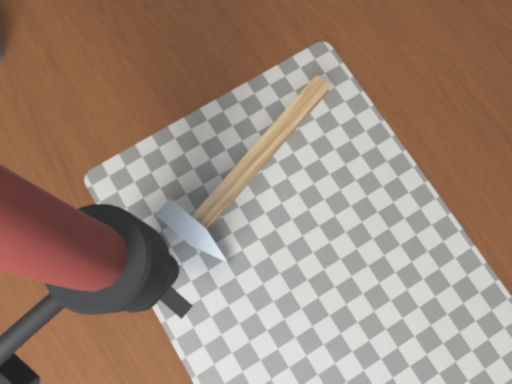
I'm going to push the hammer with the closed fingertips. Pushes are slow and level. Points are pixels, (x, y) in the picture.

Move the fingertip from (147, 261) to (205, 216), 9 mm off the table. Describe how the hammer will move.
It slides along with almost no turn.
